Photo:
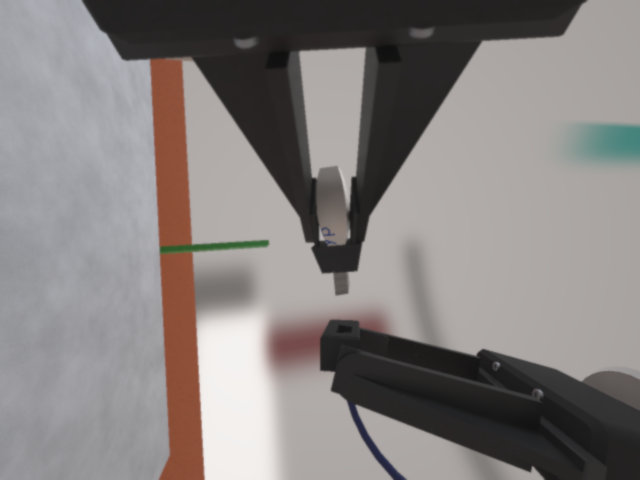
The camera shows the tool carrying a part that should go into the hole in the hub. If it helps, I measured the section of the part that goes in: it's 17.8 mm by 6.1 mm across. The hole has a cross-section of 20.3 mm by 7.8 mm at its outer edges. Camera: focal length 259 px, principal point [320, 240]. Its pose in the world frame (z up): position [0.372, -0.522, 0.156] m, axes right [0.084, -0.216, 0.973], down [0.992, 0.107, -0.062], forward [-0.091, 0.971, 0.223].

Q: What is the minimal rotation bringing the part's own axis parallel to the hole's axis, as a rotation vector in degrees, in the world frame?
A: [-1, 10, -11]

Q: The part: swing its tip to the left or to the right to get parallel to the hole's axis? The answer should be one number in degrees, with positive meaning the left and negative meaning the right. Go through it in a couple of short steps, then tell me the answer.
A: Tip at [343, 289]
50 mm back along its center line: [333, 191]
If it were straight, that would be at [343, 194]
The difference has a component of 9.5 px to the left
At about 1.97 px/mm, that's 9.5 / 1.97 = 4.8 mm
Its back end leans asin(4.8 / 50) = 6° that way, so its tip points to the right
Final answer: 6

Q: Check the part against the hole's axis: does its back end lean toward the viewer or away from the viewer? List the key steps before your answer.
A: If it were straight, the part would be seen about 86° from end-on
It's seen about 72° from end-on
Its back end leans 86 - 72 = 14° toward the viewer, so its tip points away from the viewer
Final answer: toward

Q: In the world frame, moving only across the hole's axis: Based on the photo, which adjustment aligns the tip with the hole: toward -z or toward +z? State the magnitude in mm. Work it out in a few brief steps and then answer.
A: Move to the right ≈ 0.7 mm, along [0.09, -0.30, 0.95]
Move away from the viewer ≈ 9.4 mm, along [0.03, 0.95, 0.30]
z: 0.7 × 0.95 + 9.4 × 0.3 = 3.5 mm
Final answer: +z, 3.5 mm

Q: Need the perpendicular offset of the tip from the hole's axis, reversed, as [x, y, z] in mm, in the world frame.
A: [0.3, 8.8, 3.5]
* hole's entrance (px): [344, 328]
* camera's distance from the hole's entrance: 14.8 cm
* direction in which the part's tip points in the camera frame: [0.11, 0.99, 0.12]
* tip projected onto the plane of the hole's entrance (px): [343, 332]
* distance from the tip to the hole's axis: 9.4 mm
